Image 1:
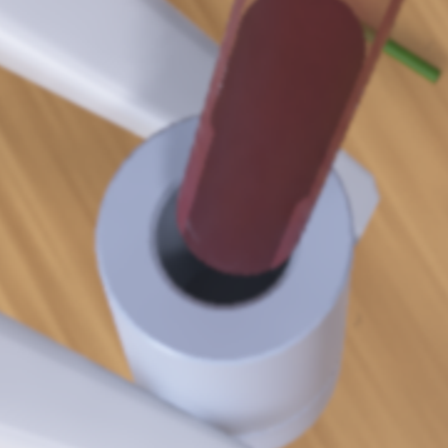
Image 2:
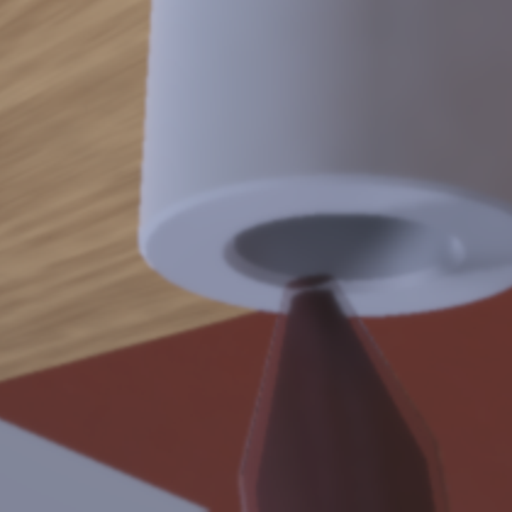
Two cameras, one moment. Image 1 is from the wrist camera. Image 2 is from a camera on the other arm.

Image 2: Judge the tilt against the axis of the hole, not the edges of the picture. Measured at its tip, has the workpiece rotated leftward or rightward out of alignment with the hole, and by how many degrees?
Leftward, 10°
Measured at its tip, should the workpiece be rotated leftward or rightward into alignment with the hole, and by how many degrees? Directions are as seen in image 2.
Rightward, 10°
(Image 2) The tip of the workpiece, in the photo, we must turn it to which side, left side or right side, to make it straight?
right
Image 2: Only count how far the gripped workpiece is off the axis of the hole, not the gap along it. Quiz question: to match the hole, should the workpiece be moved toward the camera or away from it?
Toward it
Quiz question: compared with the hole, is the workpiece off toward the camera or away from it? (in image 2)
Away from it
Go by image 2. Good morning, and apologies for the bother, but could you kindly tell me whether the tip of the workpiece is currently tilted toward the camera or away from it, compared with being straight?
Toward
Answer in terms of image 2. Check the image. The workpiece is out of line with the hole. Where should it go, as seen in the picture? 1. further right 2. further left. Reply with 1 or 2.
1
